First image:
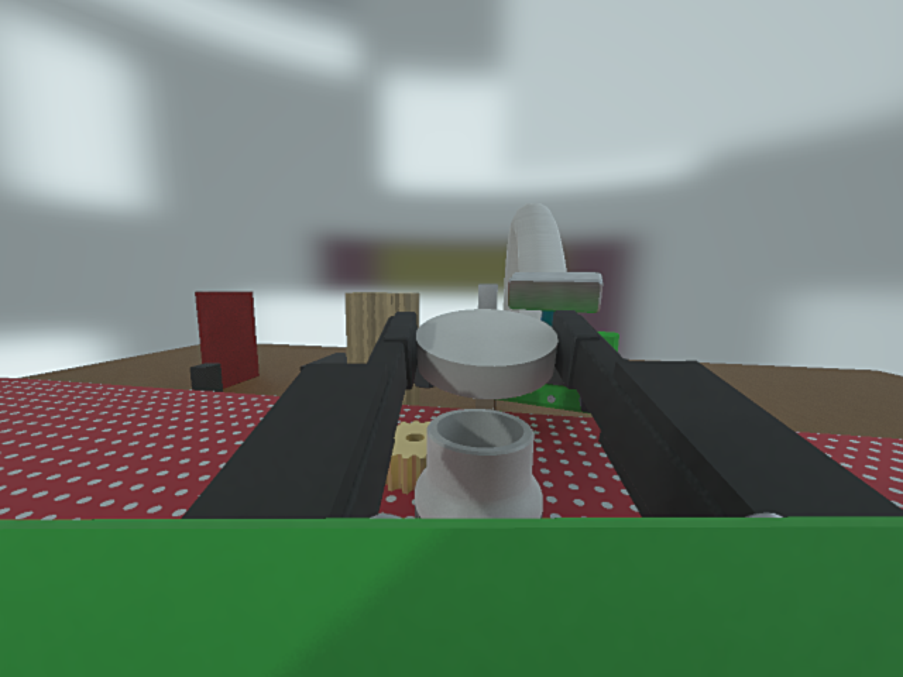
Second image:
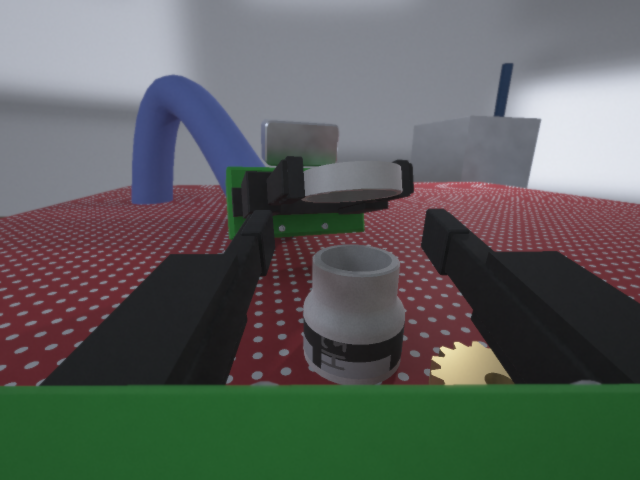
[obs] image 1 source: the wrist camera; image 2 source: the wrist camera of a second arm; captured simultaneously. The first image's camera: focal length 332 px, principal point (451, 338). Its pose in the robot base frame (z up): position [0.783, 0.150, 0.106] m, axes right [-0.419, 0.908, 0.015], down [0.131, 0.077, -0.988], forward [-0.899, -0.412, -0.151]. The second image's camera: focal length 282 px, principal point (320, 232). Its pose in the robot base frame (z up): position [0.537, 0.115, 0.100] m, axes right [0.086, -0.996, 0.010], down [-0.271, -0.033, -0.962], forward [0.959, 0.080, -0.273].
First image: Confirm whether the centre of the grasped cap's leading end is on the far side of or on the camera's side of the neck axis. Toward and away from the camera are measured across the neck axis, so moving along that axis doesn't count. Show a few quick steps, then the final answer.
The first image: leading end at (484, 361), neck at (479, 427)
The second image: leading end at (350, 196), neck at (355, 257)
Let g be the gap along the axis, d the offset away from the first image's camera, and s the offset to the right in the first image
s ≈ 1.0 mm
In the first image it looks 23.0 mm out along the axis: 0.92 g + 0.4 d = 23.0
In the second image it looks 28.7 mm out along the axis: 0.94 g - 0.33 d - 0.13 s = 28.7
Solving: g = 28.1 mm, d = -7.2 mm
So: Camera's side
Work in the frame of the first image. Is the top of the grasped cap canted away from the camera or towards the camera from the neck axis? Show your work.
If it were straight, the grasped cap would be seen about 78° from end-on
It's seen about 62° from end-on
Its top leans 78 - 62 = 16° towards the camera, so its leading end points away from the camera
So: Towards
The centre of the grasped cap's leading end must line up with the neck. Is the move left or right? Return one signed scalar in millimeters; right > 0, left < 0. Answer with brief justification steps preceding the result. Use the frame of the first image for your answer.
Leading end at (484, 361), neck at (479, 427)
Gap along the axis ≈ 28.2 mm
Pushed straight on, it lands at (482, 435)
Its miss has a component of 2.7 px right
Scale that way ≈ 2.63 px/mm
Offset = 2.7 / 2.63 = 1.0 mm
So: -1.0
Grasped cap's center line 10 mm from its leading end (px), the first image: (485, 335)
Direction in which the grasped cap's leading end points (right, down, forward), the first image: [0.01, 0.91, 0.42]
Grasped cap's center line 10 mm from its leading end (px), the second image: (349, 176)
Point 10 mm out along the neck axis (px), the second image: (356, 237)
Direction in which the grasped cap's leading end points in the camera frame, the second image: [0.06, 1.00, 0.01]
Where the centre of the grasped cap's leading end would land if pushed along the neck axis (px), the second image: (348, 252)
